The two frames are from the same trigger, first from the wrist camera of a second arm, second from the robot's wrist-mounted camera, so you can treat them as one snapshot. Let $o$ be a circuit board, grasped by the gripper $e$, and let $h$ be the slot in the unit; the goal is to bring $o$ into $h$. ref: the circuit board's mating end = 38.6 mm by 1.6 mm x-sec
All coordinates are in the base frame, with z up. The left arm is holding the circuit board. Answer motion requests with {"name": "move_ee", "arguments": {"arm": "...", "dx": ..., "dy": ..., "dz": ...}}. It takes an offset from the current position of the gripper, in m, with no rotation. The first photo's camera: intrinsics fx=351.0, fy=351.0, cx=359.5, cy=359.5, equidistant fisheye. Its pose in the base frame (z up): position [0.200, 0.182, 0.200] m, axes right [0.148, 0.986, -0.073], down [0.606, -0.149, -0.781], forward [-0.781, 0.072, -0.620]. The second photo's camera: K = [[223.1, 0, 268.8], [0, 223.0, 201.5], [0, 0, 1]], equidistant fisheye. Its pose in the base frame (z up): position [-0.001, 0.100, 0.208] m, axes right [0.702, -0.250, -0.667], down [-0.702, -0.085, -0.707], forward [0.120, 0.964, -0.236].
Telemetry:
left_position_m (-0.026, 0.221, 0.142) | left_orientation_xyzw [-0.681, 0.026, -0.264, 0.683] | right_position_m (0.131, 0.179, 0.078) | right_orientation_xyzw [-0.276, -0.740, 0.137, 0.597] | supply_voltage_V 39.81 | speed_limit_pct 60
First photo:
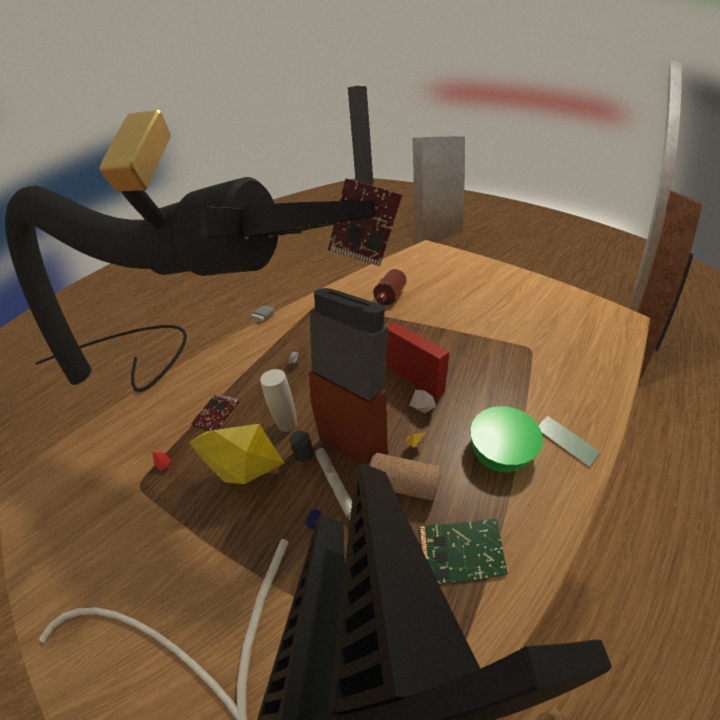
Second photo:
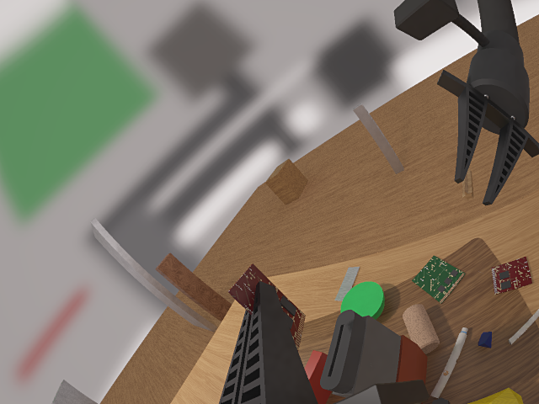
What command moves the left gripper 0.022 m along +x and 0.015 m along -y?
{"name": "move_ee", "arguments": {"arm": "left", "dx": 0.022, "dy": -0.015, "dz": 0.000}}
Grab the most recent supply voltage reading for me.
39.81 V
